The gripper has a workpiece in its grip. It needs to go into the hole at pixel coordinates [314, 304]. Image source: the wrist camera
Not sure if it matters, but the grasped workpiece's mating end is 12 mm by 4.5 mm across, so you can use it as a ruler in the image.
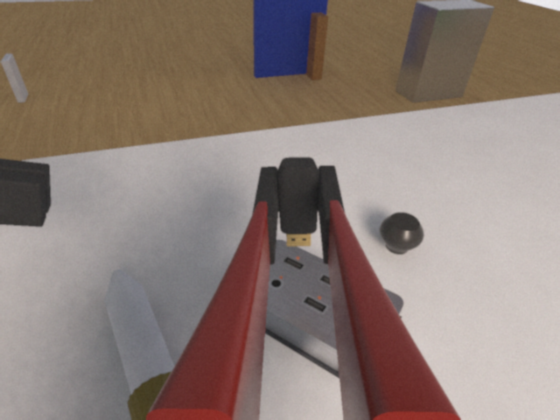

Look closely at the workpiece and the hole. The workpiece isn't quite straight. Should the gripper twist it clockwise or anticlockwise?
clockwise
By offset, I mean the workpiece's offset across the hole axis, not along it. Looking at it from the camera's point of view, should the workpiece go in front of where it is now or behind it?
front
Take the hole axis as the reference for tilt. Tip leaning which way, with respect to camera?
Away from the camera.
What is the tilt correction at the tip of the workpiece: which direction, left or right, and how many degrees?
Left, 3°
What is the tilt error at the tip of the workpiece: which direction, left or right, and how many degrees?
Right, 3°
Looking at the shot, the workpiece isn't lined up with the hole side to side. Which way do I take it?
Right
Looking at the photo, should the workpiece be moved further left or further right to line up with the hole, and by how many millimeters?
Further right, 12.5 mm
